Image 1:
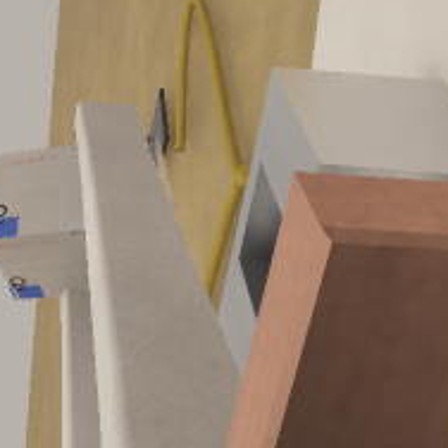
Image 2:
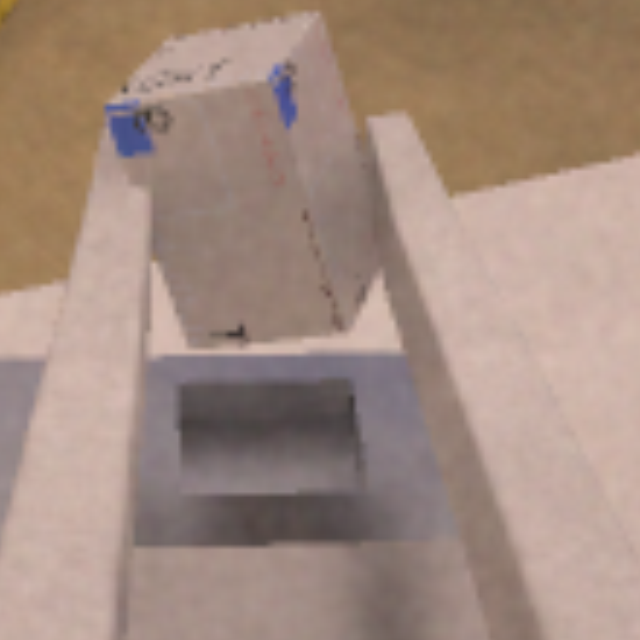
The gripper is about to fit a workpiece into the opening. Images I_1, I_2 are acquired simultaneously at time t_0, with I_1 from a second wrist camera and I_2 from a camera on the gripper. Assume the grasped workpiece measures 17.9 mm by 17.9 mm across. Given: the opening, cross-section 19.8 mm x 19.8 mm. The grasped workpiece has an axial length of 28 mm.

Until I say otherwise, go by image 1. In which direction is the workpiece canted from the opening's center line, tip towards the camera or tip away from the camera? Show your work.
If it were straight, the workpiece would be seen about 81° from end-on
It's seen about 96° from end-on
Its tail end leans 96 - 81 = 15° away from the camera, so its tip points towards the camera
Answer: towards
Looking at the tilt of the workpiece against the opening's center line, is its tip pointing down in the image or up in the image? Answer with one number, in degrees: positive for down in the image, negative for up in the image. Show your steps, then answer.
Tip at (167, 210)
20 mm back along its center line: (50, 222)
If it were straight, that would be at (46, 200)
The difference has a component of 22.0 px down in the image
At about 5.98 px/mm, that's 22.0 / 5.98 = 3.7 mm
Its tail end leans asin(3.7 / 20) = 11° that way, so its tip points up in the image
Answer: -11
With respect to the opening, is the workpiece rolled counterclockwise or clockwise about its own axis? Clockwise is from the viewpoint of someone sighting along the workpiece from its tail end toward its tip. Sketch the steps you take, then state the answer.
Across its tip, its midline runs from (166, 168) to (168, 254)
Matched to the opening, that would run from (169, 182) to (165, 239)
So it's rolled about 21° clockwise
Answer: clockwise
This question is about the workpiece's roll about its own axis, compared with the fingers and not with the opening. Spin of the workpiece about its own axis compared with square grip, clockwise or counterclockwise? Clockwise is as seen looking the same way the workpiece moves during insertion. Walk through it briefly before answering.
Across its tip, its midline runs from (166, 168) to (168, 254)
Square in the fingers, that would run from (169, 183) to (165, 238)
So it's rolled about 22° clockwise
Answer: clockwise
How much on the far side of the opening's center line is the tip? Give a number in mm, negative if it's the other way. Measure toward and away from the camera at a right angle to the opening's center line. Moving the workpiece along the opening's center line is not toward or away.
2.3
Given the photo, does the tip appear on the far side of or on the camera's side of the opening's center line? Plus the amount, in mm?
2.3 mm to the far side
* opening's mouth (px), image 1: (259, 242)
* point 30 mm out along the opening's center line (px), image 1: (76, 228)
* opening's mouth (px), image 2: (270, 434)
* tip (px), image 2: (293, 299)
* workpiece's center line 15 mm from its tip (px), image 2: (252, 174)
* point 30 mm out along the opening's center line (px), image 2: (278, 197)
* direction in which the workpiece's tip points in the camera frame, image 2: [0.32, 0.89, 0.33]
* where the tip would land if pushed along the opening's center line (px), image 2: (288, 411)
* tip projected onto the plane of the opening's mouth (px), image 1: (258, 217)
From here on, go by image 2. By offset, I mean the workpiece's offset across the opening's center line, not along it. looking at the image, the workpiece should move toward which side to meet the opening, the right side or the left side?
the left side
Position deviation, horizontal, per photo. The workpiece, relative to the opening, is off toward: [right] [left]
Right
